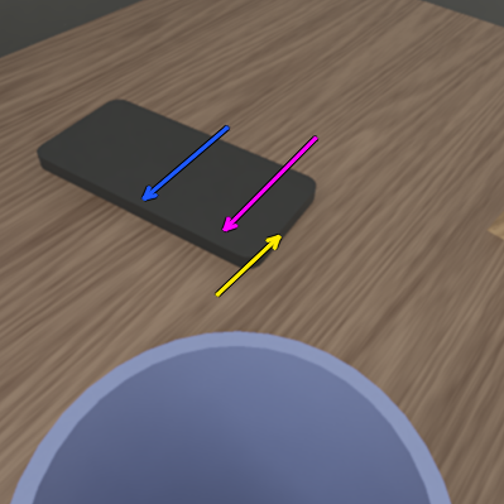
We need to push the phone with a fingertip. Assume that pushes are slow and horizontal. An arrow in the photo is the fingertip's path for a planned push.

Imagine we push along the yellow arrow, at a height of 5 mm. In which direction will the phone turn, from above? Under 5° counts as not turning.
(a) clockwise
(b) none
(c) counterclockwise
c
